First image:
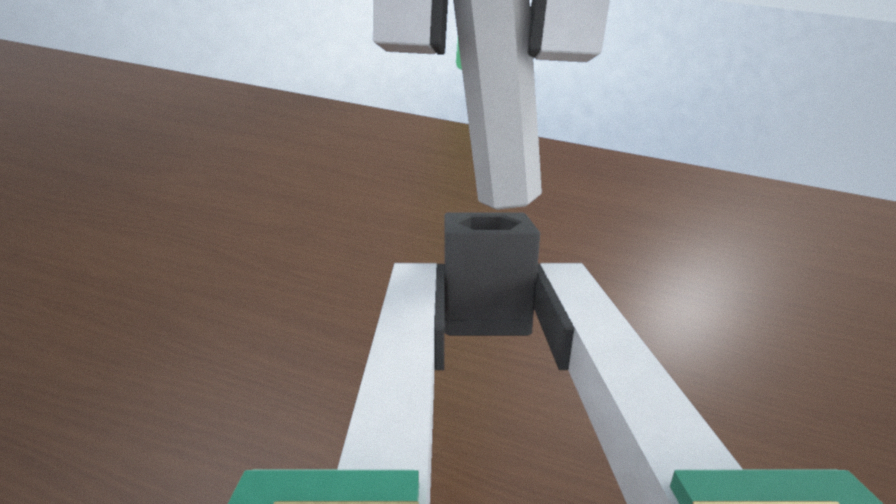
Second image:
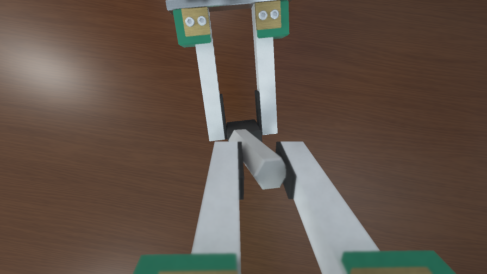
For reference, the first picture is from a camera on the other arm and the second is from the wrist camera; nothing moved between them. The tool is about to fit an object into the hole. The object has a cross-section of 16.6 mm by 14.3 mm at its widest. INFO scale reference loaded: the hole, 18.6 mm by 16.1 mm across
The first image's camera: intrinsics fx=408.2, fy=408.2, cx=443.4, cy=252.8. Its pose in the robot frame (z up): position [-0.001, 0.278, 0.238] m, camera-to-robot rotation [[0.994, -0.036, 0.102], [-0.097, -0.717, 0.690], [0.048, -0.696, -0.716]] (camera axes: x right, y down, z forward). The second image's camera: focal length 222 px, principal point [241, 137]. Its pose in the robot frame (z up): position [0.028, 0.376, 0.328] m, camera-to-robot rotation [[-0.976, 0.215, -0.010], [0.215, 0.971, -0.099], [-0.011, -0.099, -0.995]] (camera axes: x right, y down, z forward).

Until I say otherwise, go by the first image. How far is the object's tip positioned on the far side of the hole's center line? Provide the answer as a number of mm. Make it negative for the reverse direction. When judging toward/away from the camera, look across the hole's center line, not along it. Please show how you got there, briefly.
The first image: tip at [509, 200], hole at [488, 221]
The second image: tip at [239, 139], hole at [245, 146]
Let g be the gap along the axis, d the offset away from the first image's camera, and s the offset to the right in the first image
s ≈ 5.6 mm
In the first image it looks 5.8 mm out along the axis: 0.97 g + 0.26 d - 0.01 s = 5.8
In the second image it looks -6.1 mm out along the axis: 0.39 g + 0.88 d - 0.27 s = -6.1
Solving: g = 8.4 mm, d = -9.0 mm
Answer: -9.0

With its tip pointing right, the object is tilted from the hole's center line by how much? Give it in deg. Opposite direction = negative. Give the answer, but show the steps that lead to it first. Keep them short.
Tip at [509, 200]
30 mm back along its center line: [498, 78]
If it were straight, that would be at [516, 77]
The difference has a component of 18.1 px left
At about 4.25 px/mm, that's 18.1 / 4.25 = 4.3 mm
Its tail end leans asin(4.3 / 30) = 8° that way, so its tip points right
Answer: +8

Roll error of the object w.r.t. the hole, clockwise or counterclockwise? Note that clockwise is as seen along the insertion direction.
Clockwise

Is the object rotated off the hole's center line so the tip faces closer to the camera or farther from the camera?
Farther
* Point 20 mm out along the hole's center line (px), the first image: [491, 151]
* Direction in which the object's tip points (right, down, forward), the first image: [0.16, 0.90, 0.42]
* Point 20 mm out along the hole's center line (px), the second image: [248, 157]
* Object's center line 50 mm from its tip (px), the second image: [262, 163]
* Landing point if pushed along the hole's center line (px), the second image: [238, 135]
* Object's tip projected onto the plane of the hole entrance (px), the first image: [508, 230]

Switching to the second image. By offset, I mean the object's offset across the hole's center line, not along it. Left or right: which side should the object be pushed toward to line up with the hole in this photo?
right

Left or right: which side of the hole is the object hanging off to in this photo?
left

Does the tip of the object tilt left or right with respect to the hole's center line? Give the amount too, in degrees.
Left, 10 degrees

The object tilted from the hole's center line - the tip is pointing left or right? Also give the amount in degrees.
Left, 10 degrees
